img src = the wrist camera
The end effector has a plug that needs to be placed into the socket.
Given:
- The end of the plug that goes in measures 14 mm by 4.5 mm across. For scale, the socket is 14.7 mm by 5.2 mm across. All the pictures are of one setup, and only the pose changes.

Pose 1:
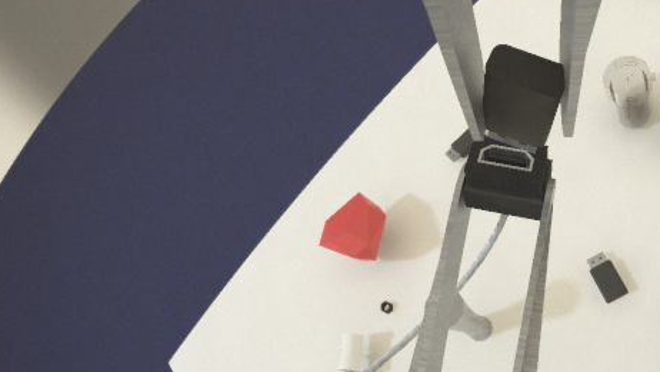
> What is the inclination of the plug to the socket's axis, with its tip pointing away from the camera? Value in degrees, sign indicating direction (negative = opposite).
9.2
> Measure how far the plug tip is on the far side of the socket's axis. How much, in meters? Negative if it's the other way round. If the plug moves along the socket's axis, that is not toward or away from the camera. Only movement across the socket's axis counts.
-0.0006
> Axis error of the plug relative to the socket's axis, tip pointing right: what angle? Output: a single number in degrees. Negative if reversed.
-5.3
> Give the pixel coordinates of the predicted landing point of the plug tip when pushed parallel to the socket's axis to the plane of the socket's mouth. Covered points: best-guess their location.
[514, 158]

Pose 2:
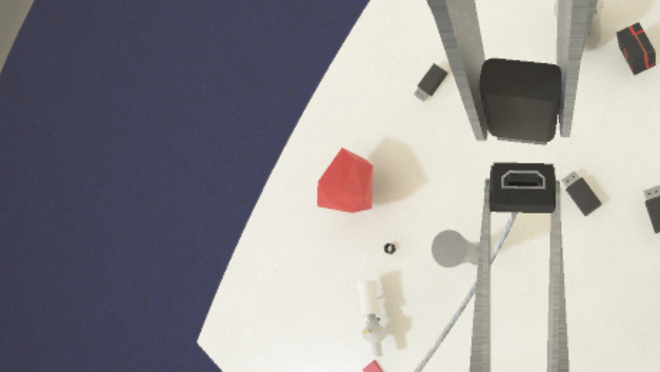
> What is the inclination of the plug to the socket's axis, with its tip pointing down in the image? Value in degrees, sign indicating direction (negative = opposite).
0.0
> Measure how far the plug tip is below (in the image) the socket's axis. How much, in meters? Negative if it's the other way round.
0.0001
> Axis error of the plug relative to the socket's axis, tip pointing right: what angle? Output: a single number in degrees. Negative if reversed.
2.4
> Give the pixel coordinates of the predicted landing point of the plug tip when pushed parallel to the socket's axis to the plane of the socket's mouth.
[519, 179]

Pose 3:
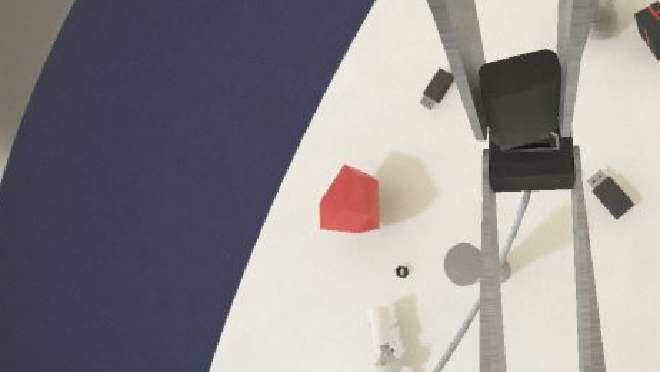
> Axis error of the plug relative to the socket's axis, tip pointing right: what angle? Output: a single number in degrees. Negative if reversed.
-1.4
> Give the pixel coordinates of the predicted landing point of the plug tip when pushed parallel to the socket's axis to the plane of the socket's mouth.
[523, 140]

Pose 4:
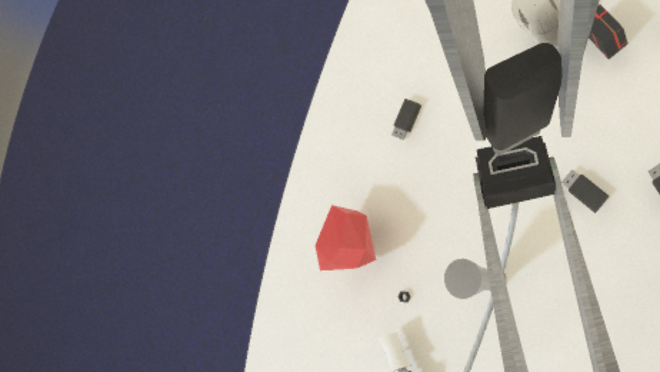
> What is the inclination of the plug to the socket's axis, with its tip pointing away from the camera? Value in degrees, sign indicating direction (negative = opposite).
-0.4
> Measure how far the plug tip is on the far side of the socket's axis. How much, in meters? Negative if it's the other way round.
-0.0046
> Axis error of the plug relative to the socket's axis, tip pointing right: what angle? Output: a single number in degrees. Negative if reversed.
-7.0
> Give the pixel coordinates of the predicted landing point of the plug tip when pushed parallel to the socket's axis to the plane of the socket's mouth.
[519, 172]

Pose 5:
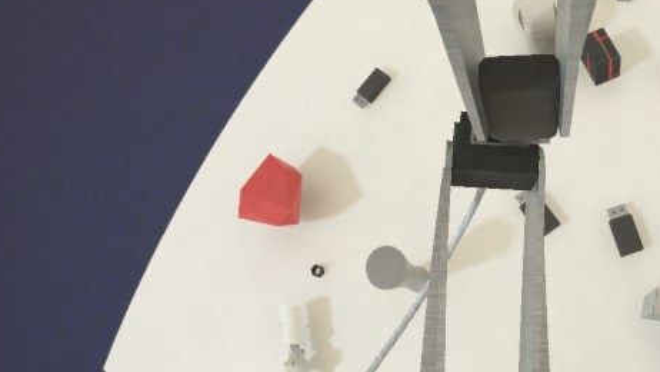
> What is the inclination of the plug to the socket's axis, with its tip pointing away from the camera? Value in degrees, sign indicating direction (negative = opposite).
5.6
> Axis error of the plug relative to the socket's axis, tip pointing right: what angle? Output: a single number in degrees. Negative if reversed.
10.2
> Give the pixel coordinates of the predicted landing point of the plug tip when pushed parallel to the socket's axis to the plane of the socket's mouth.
[524, 139]

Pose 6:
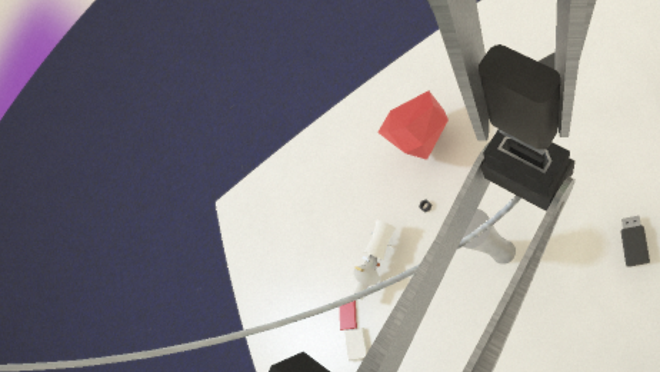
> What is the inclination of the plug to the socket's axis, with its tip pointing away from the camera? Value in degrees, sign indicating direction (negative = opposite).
0.0
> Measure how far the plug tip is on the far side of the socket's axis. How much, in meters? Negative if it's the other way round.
-0.0001
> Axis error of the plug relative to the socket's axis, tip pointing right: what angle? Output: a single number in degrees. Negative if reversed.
0.0
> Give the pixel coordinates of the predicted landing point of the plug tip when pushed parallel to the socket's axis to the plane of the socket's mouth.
[526, 152]

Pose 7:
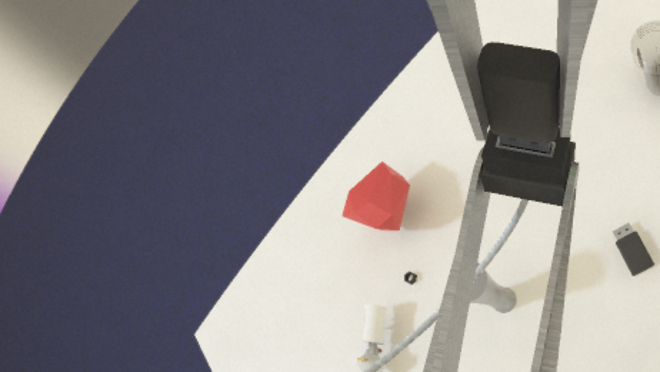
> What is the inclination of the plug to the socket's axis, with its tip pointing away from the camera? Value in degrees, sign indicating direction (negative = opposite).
0.1
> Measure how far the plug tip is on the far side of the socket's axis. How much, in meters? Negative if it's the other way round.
0.0000
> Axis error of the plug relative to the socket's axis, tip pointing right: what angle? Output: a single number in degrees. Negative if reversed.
0.0
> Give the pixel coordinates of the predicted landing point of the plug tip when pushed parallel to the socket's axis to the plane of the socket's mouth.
[526, 141]

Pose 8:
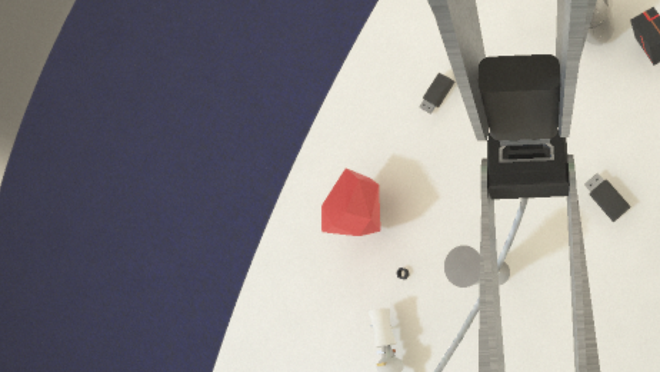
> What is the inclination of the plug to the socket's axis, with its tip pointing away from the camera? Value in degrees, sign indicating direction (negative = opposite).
0.0
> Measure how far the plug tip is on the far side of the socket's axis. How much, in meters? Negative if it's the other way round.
0.0000
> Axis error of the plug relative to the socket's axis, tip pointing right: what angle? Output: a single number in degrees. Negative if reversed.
0.0
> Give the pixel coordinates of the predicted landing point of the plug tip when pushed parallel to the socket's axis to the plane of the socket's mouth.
[526, 150]
